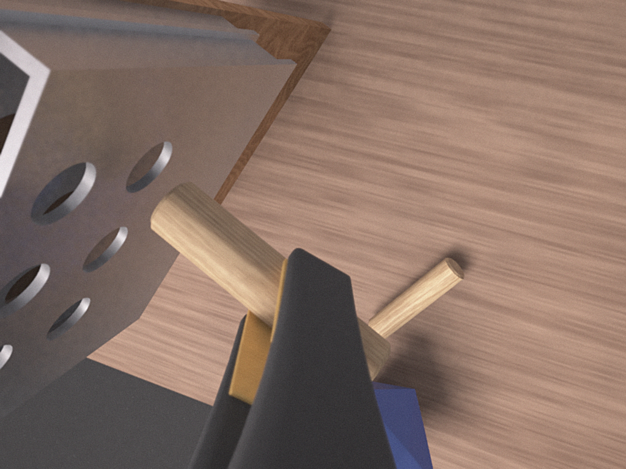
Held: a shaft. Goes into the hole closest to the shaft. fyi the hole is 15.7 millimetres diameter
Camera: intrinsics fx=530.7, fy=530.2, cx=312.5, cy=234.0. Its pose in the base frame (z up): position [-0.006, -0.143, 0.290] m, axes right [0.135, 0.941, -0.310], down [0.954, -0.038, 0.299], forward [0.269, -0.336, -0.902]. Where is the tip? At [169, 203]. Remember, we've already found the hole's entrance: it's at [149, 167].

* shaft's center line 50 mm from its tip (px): [331, 335]
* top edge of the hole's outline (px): [170, 143]
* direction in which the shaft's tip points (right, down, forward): [-0.78, -0.63, 0.06]
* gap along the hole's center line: 0.96 cm
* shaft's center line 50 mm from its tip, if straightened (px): [331, 335]
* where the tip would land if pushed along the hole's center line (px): [139, 178]
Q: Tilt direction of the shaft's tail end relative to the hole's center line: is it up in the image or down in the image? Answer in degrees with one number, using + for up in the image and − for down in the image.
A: 0
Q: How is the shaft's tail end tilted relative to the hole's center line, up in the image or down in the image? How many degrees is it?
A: 0°
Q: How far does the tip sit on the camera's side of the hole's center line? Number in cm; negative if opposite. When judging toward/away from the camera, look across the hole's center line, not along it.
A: 0.03
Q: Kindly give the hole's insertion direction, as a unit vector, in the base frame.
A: [-0.68, -0.73, 0.00]
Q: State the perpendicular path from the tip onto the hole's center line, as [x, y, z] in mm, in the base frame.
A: [-2.1, 2.0, -2.2]
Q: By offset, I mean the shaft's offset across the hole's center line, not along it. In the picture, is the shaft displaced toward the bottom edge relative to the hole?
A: Yes
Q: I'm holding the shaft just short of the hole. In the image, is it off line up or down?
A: down
